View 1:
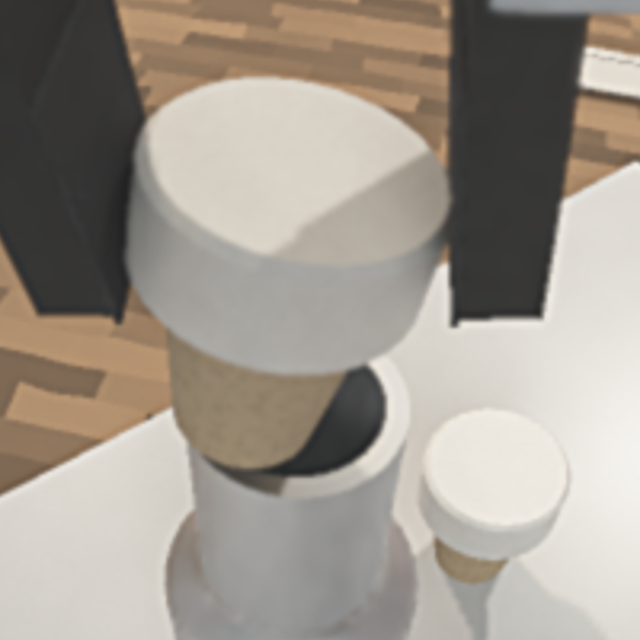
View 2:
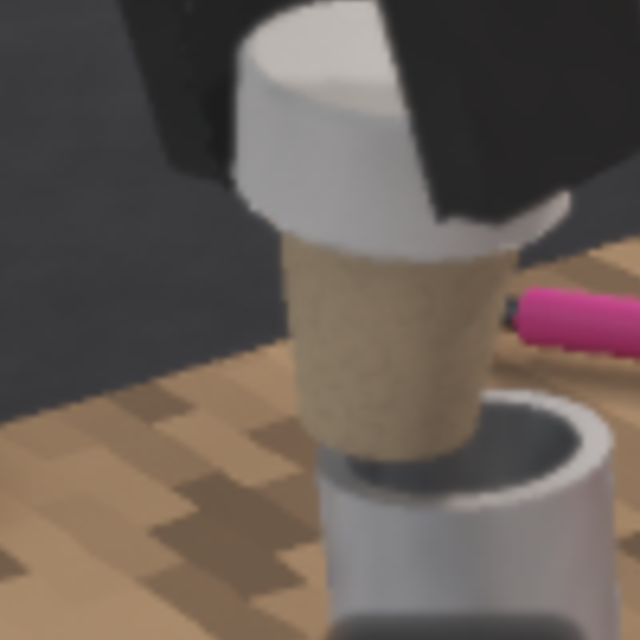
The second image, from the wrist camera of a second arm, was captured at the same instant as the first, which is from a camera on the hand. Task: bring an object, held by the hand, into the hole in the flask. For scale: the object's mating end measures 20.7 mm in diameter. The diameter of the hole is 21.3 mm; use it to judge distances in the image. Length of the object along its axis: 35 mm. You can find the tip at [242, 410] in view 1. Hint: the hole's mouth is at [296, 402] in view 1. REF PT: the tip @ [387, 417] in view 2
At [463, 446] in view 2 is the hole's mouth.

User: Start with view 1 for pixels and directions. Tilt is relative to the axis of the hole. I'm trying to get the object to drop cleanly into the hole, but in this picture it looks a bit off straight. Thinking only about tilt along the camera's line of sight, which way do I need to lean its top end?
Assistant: Toward the camera

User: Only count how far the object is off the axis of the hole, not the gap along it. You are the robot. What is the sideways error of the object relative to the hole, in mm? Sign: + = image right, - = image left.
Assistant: -6 mm

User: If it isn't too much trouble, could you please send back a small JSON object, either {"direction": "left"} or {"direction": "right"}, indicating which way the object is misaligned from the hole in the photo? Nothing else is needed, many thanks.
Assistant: {"direction": "left"}

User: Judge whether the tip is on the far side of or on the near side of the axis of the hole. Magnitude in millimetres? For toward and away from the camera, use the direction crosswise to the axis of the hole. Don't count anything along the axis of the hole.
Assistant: Near side, 3 mm

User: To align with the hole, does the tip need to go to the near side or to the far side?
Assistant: Far side

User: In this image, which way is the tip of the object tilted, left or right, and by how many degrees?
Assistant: Left, 9.2 degrees

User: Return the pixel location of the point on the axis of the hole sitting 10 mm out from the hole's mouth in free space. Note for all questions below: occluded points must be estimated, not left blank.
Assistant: [298, 345]

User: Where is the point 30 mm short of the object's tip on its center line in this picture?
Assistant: [291, 204]

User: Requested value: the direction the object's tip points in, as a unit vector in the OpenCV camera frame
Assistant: [-0.27, 0.75, 0.60]

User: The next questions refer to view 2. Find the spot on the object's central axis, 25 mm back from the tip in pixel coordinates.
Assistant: [404, 163]

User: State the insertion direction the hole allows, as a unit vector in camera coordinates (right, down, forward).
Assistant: [0.03, 0.92, 0.39]

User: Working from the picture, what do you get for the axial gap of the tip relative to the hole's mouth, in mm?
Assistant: 3 mm

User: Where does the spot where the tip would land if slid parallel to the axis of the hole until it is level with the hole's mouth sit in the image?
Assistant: [389, 442]

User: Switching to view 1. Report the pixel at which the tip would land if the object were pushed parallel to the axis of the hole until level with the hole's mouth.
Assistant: [242, 423]
